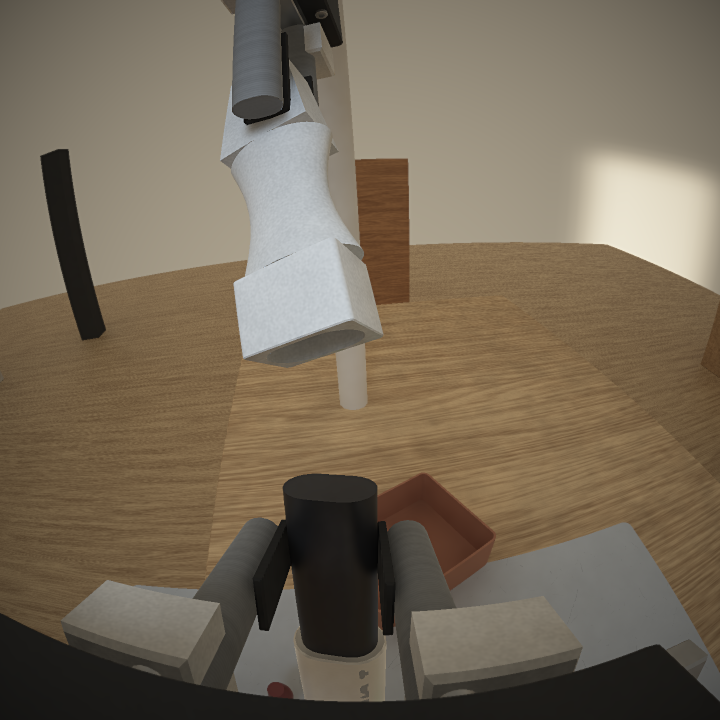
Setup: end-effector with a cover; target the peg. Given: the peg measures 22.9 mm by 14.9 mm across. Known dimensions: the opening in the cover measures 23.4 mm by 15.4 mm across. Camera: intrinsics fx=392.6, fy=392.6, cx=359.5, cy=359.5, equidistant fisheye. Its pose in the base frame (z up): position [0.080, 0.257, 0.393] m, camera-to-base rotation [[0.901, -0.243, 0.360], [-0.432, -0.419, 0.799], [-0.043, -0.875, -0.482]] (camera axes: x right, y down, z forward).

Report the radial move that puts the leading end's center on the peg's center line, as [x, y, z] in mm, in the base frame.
[1.5, -1.7, 0.3]
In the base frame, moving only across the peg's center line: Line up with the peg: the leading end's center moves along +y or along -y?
-y
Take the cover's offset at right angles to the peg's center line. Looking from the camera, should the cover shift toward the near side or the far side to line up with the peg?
Near side
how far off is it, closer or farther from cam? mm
farther, 1 mm
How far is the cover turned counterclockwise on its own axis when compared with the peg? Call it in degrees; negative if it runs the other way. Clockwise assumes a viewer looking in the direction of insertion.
-11
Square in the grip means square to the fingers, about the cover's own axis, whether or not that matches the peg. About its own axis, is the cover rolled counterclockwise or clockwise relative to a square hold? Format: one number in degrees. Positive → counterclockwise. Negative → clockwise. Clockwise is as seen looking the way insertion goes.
-8
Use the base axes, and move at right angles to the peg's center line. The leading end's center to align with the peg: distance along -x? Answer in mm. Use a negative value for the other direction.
-1
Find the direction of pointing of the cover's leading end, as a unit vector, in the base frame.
[-0.11, -0.66, -0.74]
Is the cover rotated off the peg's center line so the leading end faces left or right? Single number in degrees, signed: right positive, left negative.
9
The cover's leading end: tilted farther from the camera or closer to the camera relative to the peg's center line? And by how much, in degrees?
closer, 21 deg
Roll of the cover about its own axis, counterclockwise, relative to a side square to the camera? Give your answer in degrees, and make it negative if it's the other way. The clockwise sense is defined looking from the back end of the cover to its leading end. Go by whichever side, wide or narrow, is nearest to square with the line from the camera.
-27
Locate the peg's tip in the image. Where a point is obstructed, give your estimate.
(329,487)
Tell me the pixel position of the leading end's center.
(315,347)
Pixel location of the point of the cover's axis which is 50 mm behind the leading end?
(283,174)
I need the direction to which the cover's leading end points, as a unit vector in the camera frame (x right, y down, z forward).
[0.22, 0.95, -0.21]
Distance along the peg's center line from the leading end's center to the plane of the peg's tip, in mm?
33 mm
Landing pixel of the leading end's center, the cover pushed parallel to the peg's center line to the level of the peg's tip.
(321,485)
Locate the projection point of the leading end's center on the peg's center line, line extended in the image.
(323,347)
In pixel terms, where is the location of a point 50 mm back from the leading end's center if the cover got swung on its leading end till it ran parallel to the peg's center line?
(312,134)
